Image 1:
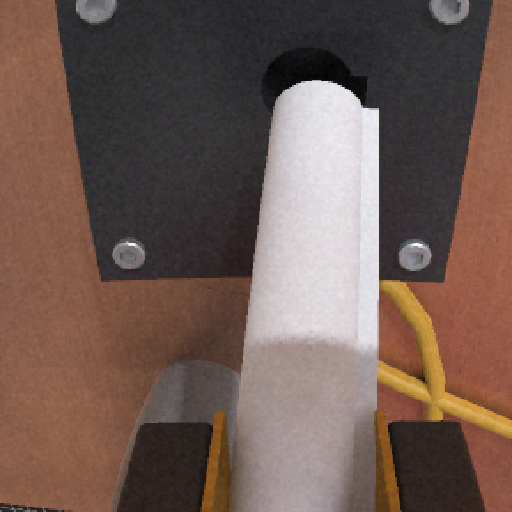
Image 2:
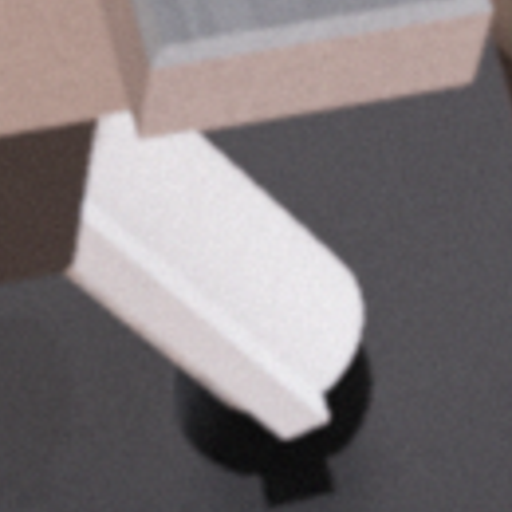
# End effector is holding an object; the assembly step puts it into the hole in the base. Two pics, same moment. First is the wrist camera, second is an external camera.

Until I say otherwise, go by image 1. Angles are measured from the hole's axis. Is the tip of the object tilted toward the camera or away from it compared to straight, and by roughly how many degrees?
Toward the camera, 20°
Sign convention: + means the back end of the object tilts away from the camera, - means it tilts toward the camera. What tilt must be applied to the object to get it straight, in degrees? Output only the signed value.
-20
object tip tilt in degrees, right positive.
5
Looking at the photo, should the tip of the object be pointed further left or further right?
It should be pointed further left.
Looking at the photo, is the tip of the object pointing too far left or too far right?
It's pointing too far right.
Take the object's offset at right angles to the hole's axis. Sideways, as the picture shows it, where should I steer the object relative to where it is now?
Further left
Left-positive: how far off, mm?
-1.2 mm
